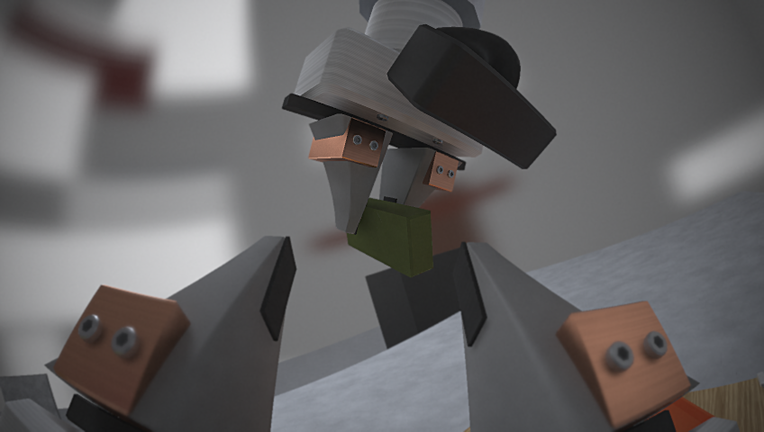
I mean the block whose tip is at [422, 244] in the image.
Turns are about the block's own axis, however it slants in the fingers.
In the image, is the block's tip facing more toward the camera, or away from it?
toward
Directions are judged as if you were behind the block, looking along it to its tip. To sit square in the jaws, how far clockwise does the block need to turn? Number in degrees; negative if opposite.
-22
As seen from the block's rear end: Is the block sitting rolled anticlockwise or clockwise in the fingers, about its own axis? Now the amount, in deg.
clockwise, 22°
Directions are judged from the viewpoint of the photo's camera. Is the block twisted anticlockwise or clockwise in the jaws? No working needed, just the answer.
anticlockwise
